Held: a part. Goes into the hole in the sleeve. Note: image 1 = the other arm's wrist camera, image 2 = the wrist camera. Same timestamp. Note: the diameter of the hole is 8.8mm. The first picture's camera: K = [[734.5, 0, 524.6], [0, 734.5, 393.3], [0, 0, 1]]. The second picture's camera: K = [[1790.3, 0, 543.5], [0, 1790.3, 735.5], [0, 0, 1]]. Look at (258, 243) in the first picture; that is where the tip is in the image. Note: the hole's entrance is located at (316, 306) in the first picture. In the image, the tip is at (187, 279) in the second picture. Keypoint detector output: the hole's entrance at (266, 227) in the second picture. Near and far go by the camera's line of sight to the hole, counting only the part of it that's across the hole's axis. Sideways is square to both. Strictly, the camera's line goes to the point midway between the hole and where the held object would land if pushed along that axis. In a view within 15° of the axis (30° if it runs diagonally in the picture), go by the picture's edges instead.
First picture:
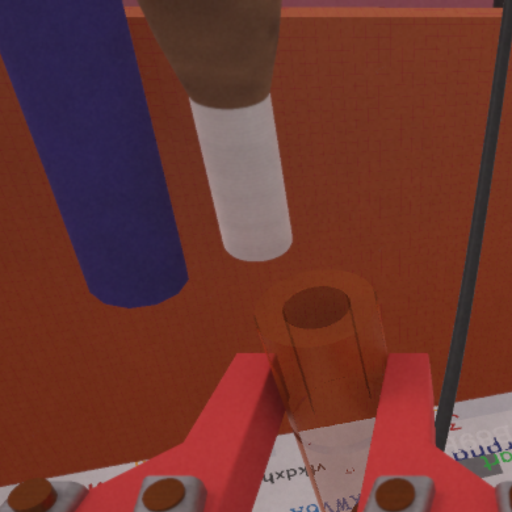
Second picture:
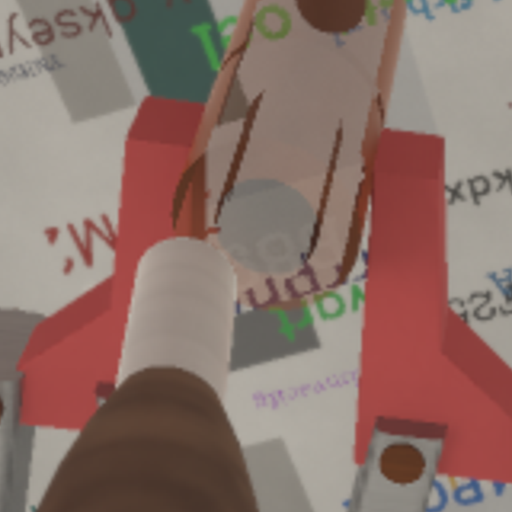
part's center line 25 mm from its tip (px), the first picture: (217, 28)
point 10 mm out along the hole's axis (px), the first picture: (299, 242)
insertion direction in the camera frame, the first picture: [0.00, 0.69, 0.72]
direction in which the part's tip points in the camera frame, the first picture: [-0.10, 0.69, 0.71]
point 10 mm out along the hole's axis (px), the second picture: (249, 289)
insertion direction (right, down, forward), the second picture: [0.03, -0.70, 0.71]
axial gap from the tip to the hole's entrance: 9.9 mm
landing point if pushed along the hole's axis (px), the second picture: (207, 219)
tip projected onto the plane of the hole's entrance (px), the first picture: (278, 305)
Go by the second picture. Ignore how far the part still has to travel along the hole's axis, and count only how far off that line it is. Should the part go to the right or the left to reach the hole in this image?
The right
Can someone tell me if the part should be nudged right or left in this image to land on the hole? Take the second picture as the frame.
It should be nudged right.
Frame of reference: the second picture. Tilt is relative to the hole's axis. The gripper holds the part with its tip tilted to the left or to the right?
The tip is tilted to the left.
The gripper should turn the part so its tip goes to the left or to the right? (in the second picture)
So the tip goes to the right.
